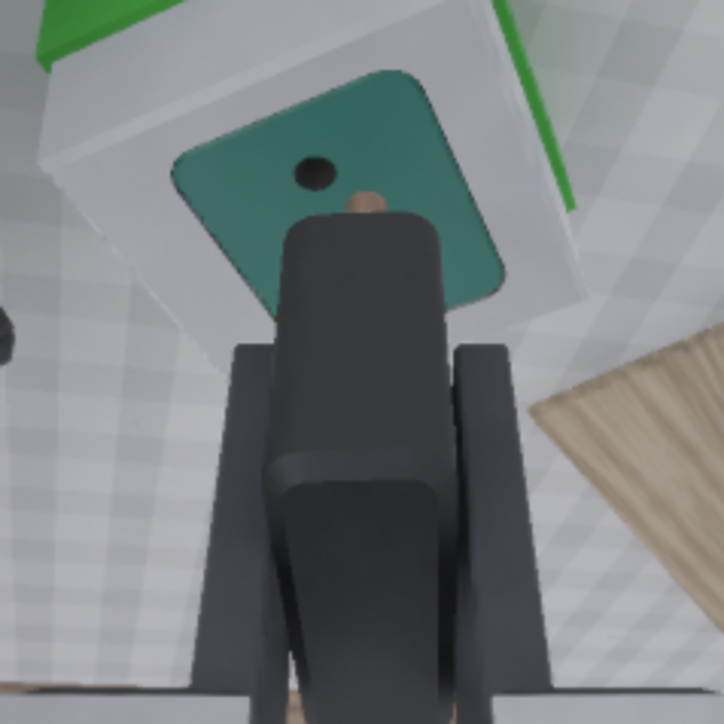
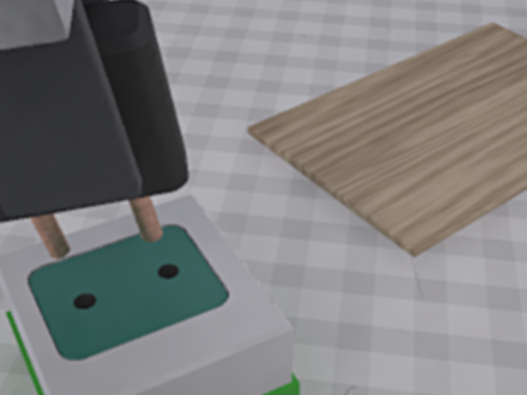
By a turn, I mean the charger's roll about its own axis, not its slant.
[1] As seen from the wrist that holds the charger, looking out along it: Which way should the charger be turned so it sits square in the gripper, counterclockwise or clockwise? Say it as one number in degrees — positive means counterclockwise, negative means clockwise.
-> -3

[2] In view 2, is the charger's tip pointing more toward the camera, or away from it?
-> away

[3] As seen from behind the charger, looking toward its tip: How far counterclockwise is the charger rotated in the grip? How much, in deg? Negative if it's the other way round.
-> 3
